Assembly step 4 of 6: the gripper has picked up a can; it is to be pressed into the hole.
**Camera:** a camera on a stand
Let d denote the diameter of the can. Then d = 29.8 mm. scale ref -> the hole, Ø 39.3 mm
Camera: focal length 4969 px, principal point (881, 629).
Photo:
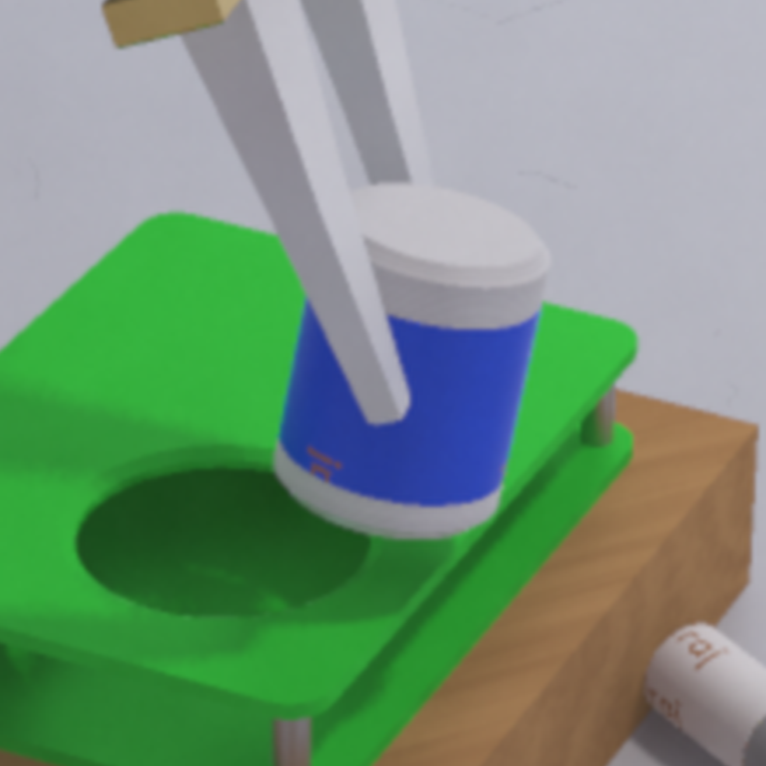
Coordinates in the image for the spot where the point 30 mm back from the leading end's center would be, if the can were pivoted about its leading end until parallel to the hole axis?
(385, 295)

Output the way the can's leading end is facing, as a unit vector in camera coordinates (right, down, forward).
[-0.23, 0.88, 0.42]

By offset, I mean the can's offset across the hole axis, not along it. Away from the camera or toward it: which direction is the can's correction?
Away from the camera.

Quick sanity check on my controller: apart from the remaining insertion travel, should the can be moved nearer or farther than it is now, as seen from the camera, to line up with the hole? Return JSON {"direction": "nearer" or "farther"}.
{"direction": "farther"}

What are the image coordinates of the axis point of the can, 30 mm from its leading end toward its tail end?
(426, 287)

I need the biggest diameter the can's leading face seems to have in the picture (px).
197 px

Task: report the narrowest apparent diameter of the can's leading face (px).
81 px

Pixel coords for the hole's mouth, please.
(222, 529)

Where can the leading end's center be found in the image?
(383, 494)

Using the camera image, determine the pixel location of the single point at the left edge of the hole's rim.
(74, 529)

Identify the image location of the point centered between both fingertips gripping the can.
(417, 366)

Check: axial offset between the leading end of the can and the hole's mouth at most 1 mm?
no

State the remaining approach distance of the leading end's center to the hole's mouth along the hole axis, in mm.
10 mm

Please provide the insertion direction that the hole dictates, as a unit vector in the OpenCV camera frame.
[-0.06, 0.83, 0.55]

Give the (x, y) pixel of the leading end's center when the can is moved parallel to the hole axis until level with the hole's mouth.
(382, 556)

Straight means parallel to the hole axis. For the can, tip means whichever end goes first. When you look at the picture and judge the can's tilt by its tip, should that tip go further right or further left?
The tip should go further right.

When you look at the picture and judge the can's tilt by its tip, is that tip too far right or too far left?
The tip is too far left.

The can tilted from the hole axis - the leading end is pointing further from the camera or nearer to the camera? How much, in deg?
nearer, 7°

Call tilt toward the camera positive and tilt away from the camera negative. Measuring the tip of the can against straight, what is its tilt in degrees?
+7°

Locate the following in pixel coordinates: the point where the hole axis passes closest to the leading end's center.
(222, 467)
